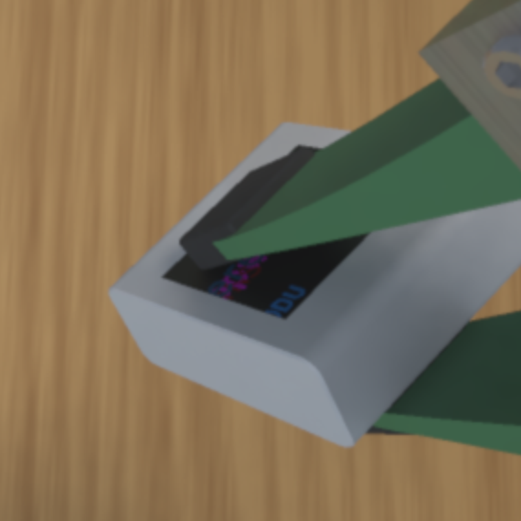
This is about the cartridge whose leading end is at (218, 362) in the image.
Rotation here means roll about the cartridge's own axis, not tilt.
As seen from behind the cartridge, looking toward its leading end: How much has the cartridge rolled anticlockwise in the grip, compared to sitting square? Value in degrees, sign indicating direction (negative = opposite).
27
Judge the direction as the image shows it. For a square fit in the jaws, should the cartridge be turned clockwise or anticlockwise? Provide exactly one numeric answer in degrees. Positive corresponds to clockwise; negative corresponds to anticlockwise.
-27
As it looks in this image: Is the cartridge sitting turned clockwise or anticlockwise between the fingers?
Clockwise
